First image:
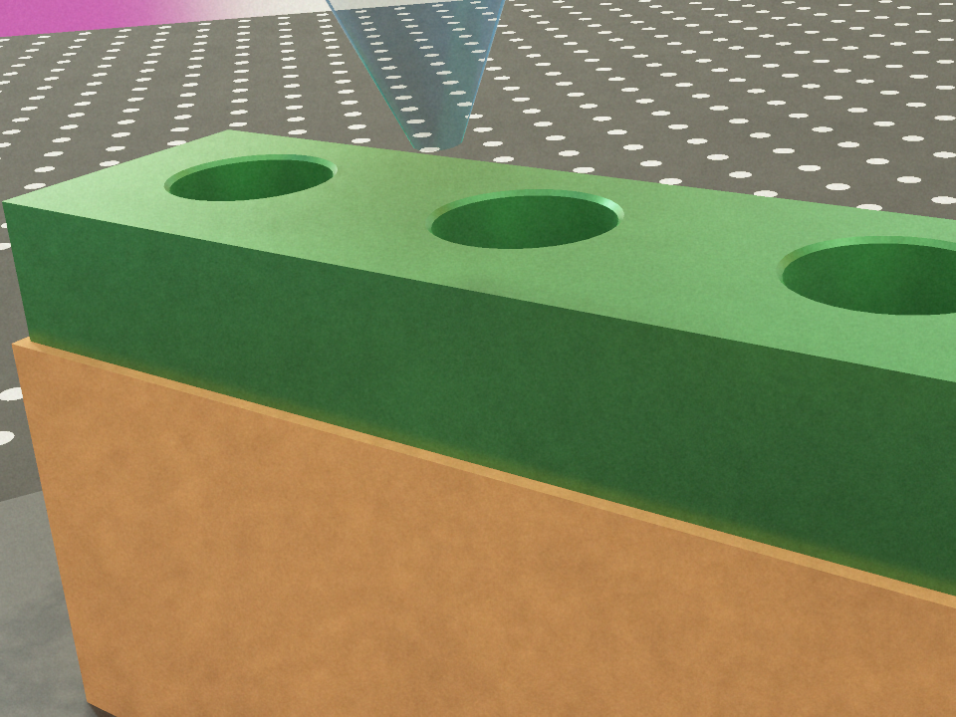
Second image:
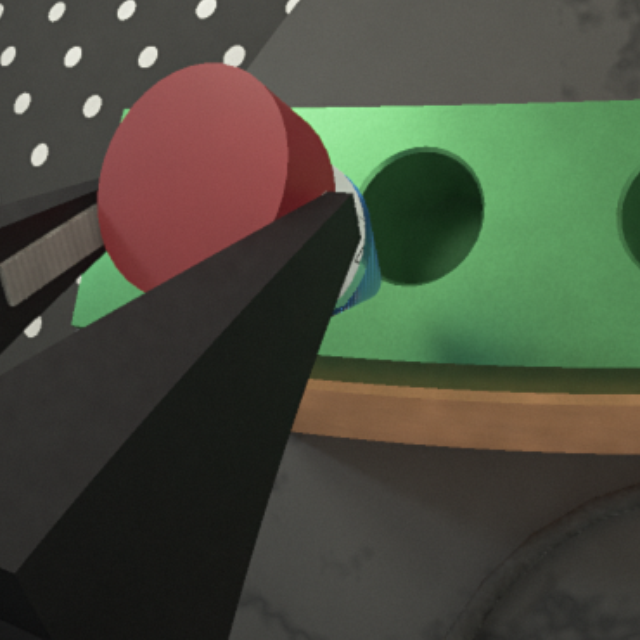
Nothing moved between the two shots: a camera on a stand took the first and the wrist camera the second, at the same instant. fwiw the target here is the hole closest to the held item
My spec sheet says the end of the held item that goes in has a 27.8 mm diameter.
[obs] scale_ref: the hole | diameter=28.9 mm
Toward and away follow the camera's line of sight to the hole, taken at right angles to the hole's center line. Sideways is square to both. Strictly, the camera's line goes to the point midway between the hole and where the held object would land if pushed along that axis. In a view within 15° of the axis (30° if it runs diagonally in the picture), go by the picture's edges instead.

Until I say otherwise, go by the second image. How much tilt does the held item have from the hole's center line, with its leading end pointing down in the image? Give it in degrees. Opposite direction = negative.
-4
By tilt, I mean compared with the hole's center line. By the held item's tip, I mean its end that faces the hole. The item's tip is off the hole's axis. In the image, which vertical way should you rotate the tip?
Down
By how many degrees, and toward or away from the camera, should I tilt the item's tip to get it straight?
2 degrees, toward the camera.
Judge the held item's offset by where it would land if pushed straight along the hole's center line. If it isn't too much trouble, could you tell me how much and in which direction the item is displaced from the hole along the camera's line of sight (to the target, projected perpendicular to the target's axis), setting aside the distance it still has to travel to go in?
10.6 mm toward the camera
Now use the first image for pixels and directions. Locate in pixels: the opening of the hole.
(524, 217)
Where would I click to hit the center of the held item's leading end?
(437, 143)
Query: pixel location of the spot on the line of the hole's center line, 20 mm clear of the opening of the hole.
(518, 87)
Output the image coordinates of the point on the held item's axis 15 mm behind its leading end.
(424, 35)
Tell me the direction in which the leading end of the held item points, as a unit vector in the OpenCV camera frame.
[0.10, 0.89, 0.45]
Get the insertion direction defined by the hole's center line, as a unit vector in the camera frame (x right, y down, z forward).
[0.06, 0.92, 0.40]
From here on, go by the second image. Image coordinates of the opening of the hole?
(415, 214)
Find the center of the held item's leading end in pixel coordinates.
(364, 281)
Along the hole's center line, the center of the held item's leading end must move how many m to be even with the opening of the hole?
0.0162 m
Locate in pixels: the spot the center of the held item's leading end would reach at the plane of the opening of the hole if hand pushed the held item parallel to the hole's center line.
(400, 307)
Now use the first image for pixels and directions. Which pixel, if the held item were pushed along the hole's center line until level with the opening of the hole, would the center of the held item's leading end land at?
(445, 253)
